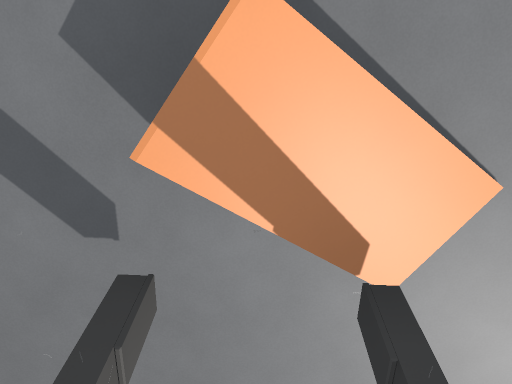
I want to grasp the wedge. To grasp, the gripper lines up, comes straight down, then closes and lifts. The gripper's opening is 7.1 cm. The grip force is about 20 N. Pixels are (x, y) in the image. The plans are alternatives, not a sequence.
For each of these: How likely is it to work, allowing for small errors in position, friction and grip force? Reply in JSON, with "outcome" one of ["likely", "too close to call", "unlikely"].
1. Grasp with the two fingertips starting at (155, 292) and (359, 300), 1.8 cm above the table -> {"outcome": "unlikely"}
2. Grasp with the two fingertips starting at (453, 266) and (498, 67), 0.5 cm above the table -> {"outcome": "unlikely"}
